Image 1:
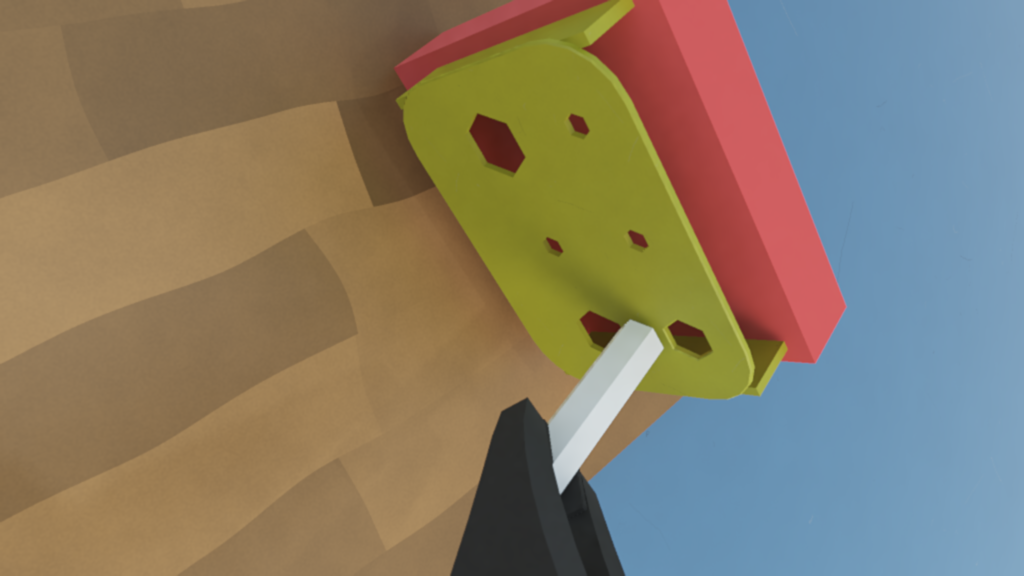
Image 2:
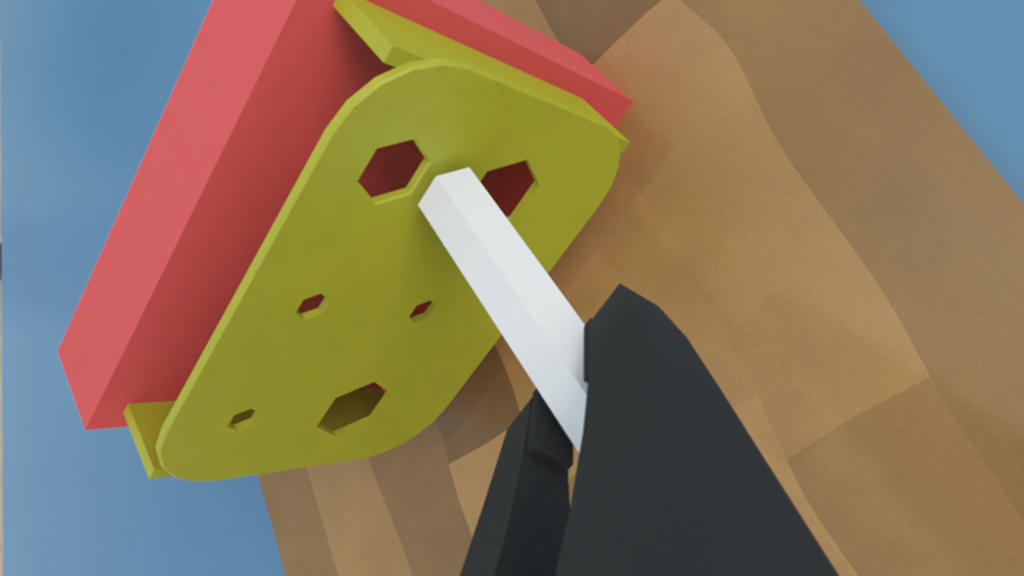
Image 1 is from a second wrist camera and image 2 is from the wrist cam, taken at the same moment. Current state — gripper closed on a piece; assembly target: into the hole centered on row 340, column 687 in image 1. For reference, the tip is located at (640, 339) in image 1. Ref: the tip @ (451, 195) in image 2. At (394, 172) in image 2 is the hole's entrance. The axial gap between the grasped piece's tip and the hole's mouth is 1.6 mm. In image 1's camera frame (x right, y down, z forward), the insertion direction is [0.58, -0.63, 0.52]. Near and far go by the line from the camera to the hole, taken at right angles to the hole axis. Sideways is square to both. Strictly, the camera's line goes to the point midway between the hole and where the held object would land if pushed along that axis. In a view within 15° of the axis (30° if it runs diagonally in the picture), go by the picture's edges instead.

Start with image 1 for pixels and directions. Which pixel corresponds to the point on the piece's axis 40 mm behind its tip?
(563, 443)
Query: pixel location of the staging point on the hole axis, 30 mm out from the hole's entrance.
(629, 424)
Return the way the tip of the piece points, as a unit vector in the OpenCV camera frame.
[0.56, -0.59, 0.58]
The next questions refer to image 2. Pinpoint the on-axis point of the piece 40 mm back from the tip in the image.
(560, 354)
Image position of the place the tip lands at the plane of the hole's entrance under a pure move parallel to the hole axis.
(446, 190)
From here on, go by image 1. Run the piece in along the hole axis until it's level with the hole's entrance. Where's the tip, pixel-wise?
(643, 335)
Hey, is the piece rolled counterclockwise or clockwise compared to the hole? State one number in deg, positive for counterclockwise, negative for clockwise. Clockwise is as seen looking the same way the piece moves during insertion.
+3
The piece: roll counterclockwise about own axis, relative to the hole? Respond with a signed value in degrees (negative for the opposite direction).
+3
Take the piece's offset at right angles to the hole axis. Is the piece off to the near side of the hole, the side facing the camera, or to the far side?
far
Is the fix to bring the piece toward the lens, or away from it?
Toward the lens, 10 mm.
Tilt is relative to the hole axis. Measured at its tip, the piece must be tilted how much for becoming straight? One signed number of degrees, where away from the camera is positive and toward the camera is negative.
-4°
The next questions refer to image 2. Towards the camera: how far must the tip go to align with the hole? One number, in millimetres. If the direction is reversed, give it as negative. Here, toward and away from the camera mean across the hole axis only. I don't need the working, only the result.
+13
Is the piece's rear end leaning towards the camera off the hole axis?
yes
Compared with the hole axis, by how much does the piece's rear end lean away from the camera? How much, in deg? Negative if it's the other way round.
-2
